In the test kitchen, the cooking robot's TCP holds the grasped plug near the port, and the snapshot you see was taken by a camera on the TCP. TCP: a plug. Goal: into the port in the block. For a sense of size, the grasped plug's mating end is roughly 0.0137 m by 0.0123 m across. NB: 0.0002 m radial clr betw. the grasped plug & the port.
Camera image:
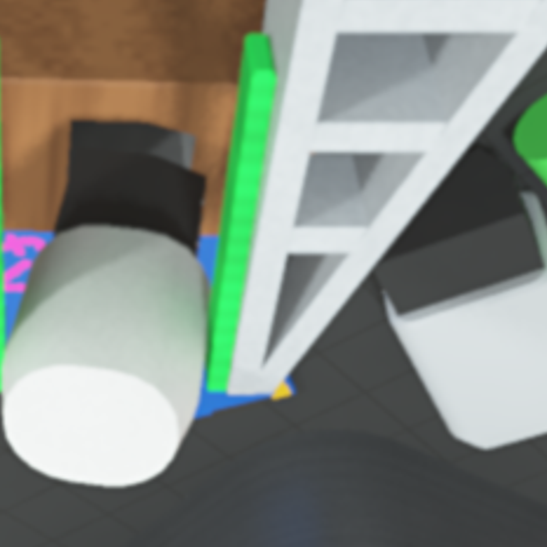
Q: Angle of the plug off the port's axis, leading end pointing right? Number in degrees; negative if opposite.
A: 9
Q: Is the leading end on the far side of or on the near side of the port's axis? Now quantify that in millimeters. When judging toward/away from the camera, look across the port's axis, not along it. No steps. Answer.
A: near side, 5.4 mm
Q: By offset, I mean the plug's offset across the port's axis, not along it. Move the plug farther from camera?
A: Yes
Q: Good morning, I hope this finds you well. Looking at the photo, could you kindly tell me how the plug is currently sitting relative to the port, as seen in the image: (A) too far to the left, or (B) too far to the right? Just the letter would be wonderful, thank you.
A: B
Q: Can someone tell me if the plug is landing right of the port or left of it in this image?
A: It's landing right of it.
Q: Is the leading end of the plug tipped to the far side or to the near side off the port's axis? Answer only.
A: far side
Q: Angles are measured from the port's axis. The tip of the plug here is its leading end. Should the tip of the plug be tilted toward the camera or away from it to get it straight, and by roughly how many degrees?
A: Toward the camera, 13°
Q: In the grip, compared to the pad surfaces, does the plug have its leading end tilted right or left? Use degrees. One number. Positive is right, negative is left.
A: 10
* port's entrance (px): (129, 164)
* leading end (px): (139, 202)
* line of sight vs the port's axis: 43°
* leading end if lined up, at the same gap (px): (133, 238)
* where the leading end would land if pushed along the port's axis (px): (134, 127)
